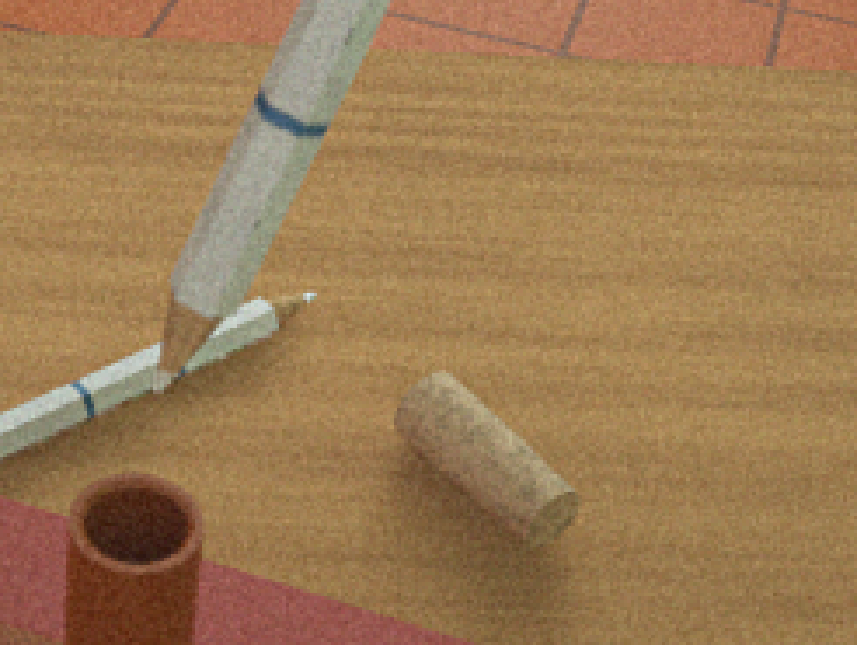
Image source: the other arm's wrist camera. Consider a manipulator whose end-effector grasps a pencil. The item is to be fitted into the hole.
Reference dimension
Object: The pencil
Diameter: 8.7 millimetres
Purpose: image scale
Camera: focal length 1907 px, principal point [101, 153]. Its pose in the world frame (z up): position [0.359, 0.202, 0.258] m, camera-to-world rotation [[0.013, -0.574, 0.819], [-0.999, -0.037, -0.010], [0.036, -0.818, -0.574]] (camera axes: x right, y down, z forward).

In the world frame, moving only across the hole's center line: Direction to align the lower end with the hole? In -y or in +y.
+y
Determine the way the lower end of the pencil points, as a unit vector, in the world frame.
[-0.16, 0.34, -0.93]
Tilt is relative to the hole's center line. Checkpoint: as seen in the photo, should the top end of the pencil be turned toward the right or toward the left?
left
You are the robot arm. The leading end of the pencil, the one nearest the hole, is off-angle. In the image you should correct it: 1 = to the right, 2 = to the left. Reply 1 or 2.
1
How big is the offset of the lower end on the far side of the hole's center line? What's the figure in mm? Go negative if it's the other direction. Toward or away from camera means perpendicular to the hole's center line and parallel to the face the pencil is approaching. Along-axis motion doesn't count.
1
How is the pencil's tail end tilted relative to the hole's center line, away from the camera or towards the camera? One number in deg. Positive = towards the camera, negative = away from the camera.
-11
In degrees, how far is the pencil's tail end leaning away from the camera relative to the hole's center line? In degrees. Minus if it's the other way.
11
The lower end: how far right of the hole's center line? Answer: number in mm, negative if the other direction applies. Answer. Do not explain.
1
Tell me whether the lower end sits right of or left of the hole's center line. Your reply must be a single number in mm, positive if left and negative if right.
-1
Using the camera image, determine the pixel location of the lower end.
[157, 390]
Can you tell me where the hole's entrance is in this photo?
[136, 521]
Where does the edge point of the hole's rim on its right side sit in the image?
[188, 525]
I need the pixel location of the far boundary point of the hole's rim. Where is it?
[139, 483]
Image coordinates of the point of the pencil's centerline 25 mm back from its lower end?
[242, 214]
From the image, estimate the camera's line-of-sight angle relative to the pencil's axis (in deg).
61
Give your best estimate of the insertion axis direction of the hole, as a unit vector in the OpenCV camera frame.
[-0.04, 0.82, 0.57]
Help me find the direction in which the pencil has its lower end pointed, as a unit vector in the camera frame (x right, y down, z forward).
[-0.37, 0.84, 0.40]
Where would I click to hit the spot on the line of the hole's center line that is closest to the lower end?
[144, 392]
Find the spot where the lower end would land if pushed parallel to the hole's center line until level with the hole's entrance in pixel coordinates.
[148, 518]
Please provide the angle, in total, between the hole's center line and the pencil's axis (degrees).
22
